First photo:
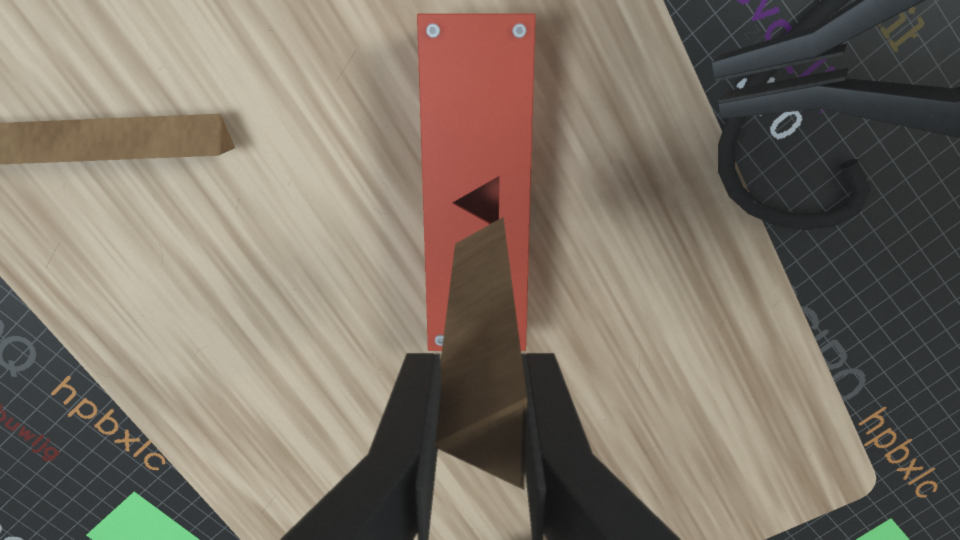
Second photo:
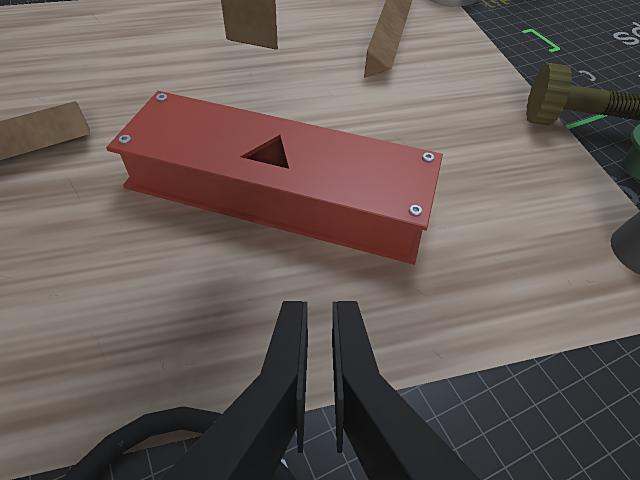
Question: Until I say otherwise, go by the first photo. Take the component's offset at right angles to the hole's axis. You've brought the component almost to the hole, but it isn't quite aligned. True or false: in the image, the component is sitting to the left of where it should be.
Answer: False
